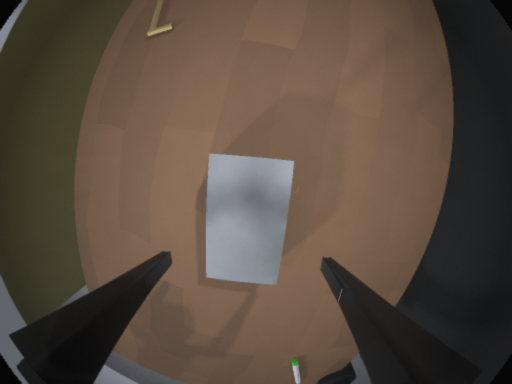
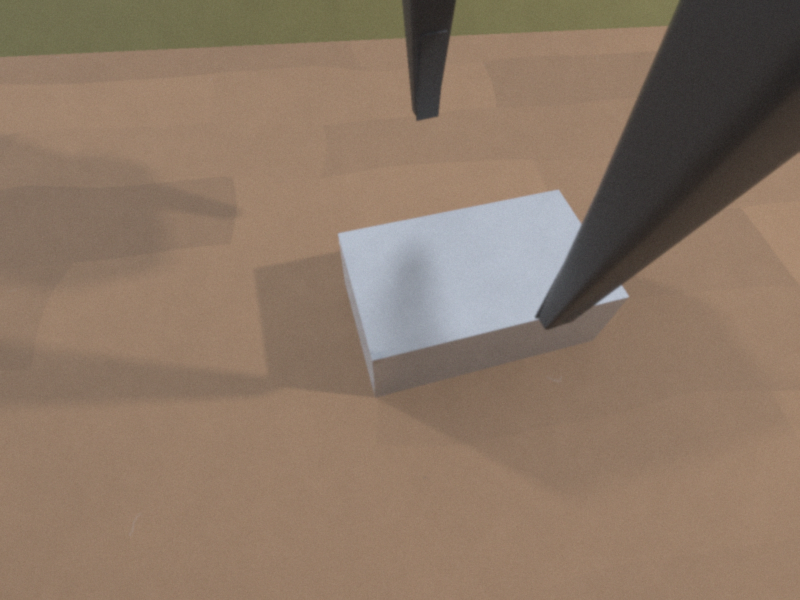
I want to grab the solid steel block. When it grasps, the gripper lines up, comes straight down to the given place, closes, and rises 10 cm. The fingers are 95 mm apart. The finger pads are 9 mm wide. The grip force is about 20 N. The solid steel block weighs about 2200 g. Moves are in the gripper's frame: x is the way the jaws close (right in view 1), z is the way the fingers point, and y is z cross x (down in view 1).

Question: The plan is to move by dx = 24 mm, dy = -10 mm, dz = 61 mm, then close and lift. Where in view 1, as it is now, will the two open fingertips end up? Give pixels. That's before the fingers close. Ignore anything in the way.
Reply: (223, 217) and (326, 219)

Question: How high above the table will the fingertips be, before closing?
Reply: 21 mm

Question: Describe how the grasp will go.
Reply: A finger hits the solid steel block on the way in.
